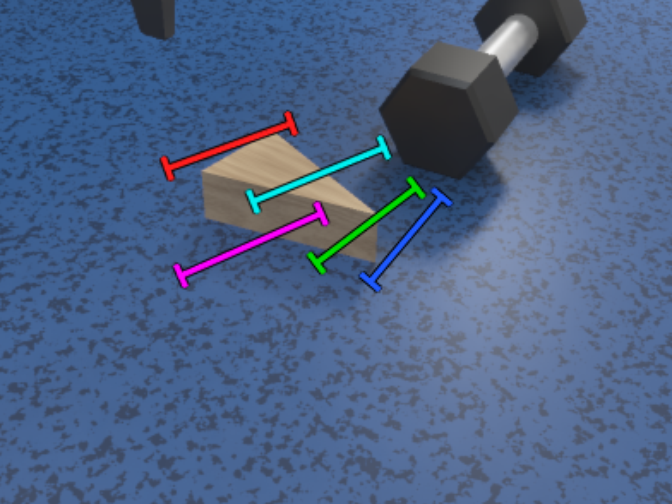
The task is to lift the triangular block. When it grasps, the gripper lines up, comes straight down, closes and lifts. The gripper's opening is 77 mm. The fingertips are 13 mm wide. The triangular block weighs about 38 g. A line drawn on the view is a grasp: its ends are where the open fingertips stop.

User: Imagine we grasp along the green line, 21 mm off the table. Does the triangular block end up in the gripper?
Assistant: Yes.
